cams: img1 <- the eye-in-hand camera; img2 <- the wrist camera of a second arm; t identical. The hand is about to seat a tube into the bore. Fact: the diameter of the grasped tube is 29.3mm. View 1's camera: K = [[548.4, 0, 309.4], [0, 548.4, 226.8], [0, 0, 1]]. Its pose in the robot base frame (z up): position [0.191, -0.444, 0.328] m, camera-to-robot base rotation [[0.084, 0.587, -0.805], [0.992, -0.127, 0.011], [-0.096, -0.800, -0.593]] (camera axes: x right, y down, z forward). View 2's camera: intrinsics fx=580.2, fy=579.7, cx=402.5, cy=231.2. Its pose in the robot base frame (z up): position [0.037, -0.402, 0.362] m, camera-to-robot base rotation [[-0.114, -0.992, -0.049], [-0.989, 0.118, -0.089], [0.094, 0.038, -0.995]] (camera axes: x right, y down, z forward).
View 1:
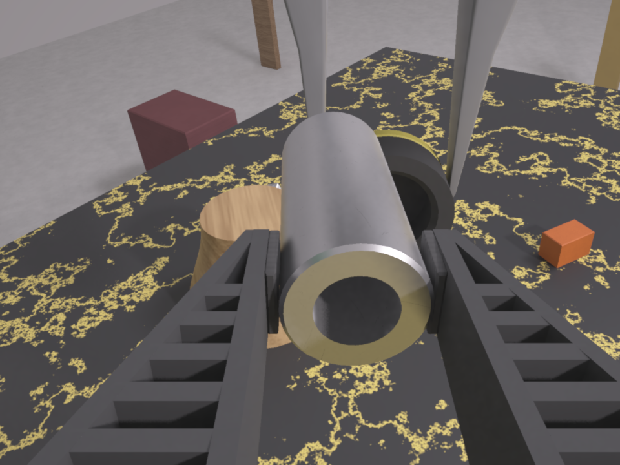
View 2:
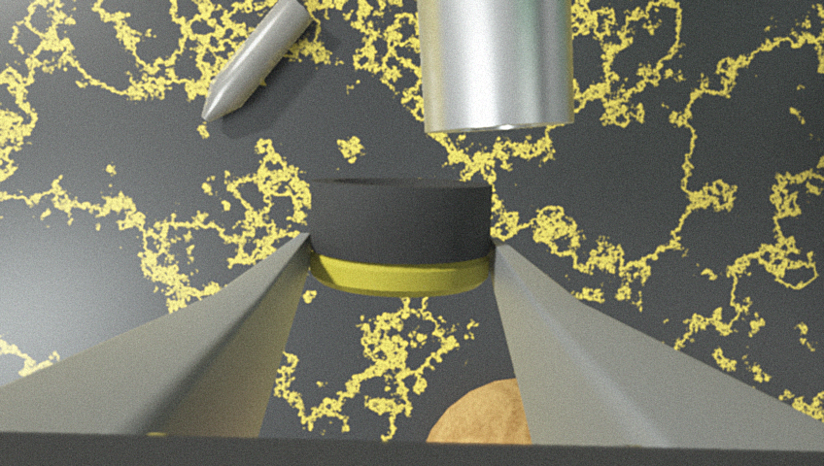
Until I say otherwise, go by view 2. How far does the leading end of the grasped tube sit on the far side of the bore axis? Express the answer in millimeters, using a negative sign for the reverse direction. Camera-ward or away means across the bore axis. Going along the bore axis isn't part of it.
-24

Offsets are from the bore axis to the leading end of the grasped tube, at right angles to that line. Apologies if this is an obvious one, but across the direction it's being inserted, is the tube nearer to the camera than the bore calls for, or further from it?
nearer

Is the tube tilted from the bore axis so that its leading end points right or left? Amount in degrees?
5° right

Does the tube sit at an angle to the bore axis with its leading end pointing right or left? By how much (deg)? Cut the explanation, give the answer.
5° right
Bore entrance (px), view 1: (387, 216)
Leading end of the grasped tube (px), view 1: (331, 159)
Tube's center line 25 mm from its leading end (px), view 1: (338, 200)
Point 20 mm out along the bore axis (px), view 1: (391, 249)
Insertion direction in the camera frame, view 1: [0.06, -0.52, 0.85]
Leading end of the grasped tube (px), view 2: (498, 127)
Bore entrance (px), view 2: (401, 181)
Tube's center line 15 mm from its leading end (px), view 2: (494, 50)
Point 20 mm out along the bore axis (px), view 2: (403, 99)
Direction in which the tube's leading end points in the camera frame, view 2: [0.07, 0.99, 0.13]
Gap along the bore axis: 13 mm
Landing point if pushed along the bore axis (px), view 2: (495, 190)
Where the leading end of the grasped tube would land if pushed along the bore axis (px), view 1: (332, 143)
